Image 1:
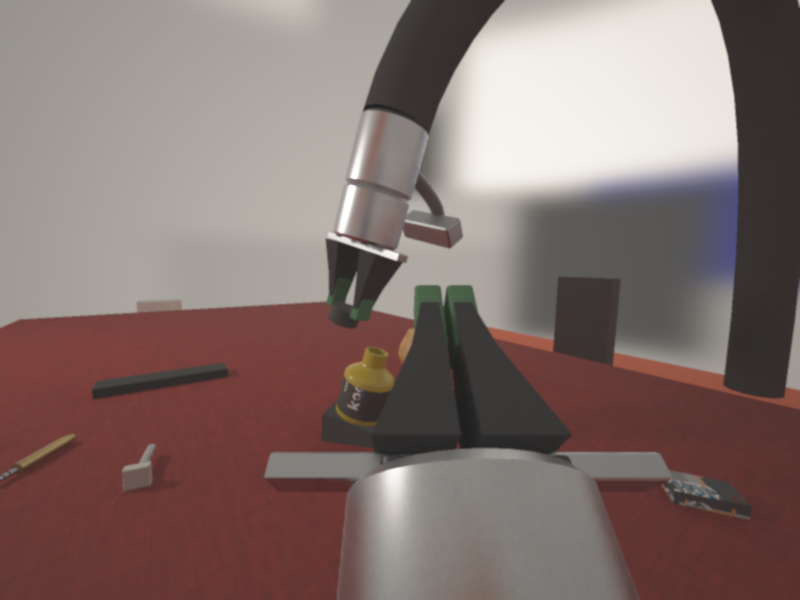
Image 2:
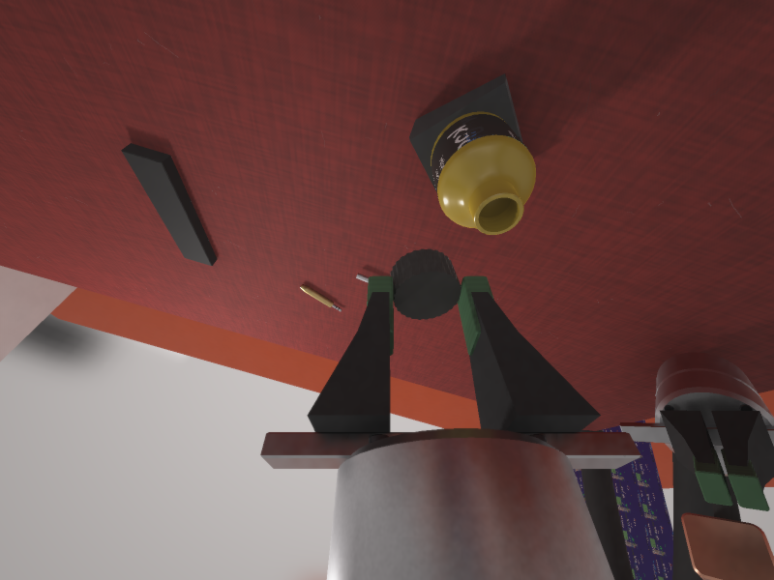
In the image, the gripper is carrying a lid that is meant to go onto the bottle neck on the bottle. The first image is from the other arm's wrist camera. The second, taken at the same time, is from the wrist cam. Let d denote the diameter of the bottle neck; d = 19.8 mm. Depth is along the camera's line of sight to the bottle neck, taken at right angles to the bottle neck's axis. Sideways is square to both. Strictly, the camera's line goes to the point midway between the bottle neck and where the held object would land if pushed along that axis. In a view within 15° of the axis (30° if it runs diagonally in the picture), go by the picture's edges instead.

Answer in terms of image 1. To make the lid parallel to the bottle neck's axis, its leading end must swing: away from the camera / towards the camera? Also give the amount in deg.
2° towards
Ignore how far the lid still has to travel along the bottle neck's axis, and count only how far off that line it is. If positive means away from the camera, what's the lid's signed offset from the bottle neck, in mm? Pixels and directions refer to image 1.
+9.5 mm
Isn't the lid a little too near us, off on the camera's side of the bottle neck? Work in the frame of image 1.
No
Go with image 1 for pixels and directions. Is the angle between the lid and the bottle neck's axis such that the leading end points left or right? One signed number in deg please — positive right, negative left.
-5
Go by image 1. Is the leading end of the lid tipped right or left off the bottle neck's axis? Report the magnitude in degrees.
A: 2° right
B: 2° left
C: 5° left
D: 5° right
C
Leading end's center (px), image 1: x=342, y=321
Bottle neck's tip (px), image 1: x=377, y=351
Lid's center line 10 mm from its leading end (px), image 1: x=346, y=311
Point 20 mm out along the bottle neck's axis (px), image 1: x=383, y=329
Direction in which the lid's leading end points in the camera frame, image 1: [-0.36, 0.91, 0.19]
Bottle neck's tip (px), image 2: x=498, y=215
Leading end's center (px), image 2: x=421, y=274
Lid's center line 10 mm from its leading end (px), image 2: x=425, y=290
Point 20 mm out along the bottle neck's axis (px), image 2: x=512, y=246
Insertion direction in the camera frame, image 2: [0.00, -0.72, 0.69]
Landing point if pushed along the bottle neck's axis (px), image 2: x=418, y=252
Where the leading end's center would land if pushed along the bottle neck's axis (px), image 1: x=338, y=337
